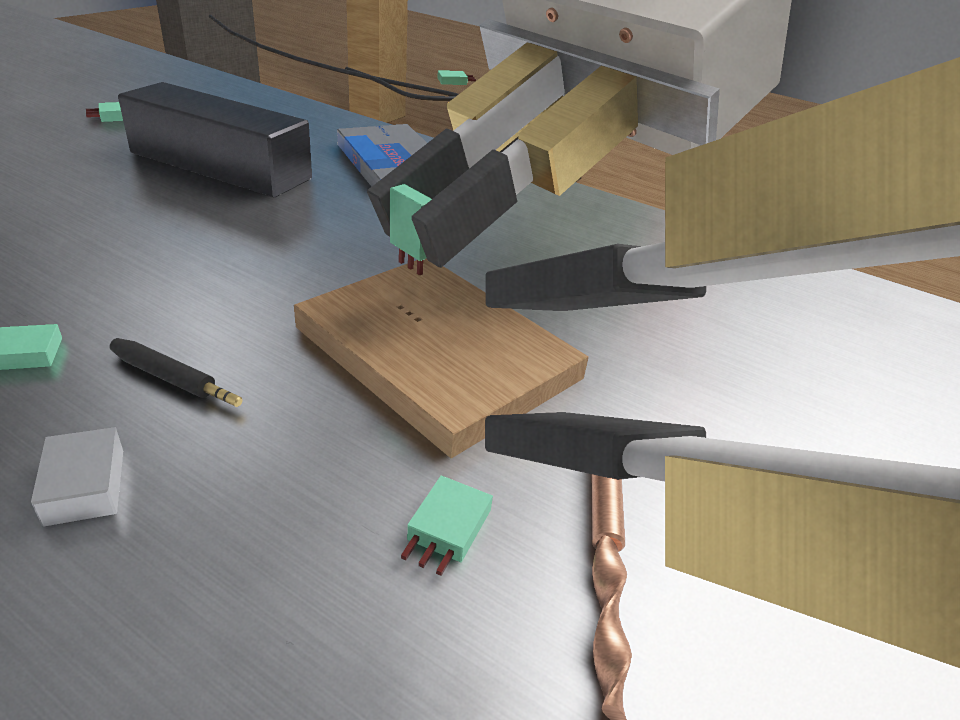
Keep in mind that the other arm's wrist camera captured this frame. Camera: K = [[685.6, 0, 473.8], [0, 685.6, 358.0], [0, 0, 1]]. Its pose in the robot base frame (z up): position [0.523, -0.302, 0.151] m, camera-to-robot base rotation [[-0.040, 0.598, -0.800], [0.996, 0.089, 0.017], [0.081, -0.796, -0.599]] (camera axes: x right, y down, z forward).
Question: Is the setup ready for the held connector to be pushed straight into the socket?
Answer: Yes. It's lined up and straight, so guide it straight in.
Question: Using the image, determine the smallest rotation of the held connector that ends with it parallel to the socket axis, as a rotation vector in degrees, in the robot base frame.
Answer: [0, 0, 0]
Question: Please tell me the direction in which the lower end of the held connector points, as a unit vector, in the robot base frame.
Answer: [0.00, 0.00, -1.00]
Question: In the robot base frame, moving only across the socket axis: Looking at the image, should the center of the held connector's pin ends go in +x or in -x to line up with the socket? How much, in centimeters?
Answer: 0.0 cm
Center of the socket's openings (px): (409, 312)
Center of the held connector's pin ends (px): (410, 268)
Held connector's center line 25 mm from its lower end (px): (412, 202)
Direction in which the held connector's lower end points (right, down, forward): [-0.08, 0.80, 0.60]
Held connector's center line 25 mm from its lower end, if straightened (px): (412, 202)
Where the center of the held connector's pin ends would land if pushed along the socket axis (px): (409, 313)
